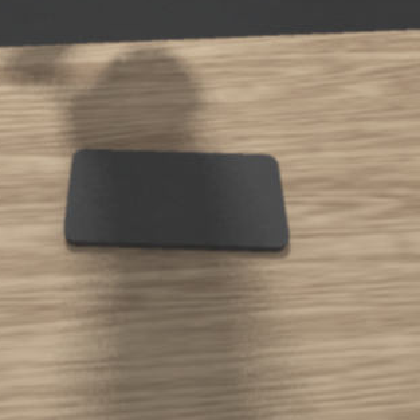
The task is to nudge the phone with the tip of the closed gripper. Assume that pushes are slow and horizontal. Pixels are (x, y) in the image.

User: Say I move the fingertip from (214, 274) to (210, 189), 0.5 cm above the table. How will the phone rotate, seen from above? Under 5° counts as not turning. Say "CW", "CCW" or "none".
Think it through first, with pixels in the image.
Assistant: In the image, it goes mostly up.
The center of mass is at (175, 197).
The push's line passes right of the center of mass.
Pushing up, right of the center of mass, turns it counterclockwise.
Answer: CCW
